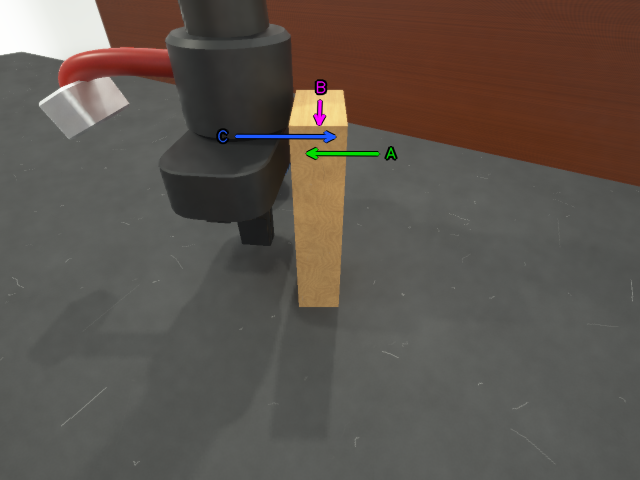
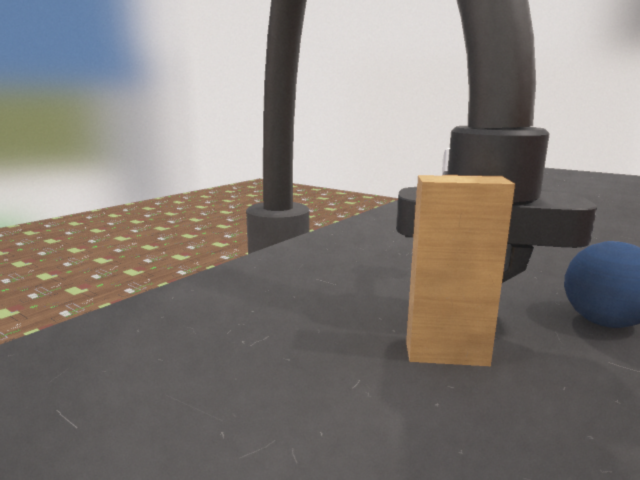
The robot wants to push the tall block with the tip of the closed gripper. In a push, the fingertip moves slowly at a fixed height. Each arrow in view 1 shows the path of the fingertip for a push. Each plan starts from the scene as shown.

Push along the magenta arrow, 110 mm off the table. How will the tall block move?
It starts to tip over.

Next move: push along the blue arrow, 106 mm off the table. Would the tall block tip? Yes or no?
Yes
